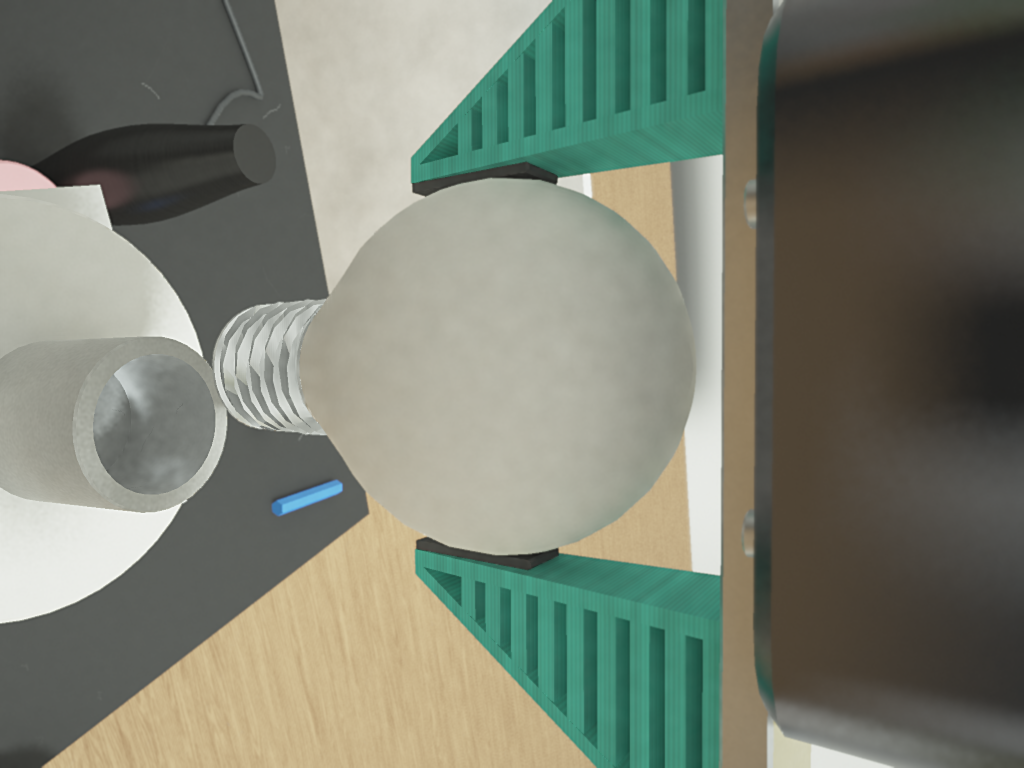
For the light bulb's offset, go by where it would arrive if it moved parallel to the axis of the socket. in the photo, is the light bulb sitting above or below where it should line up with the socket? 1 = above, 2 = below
1

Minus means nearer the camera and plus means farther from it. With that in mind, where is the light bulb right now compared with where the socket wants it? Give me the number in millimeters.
+14.6 mm

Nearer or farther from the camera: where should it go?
nearer

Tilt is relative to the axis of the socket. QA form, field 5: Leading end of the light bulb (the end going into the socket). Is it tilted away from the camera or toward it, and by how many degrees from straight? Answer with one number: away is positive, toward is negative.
9.0°
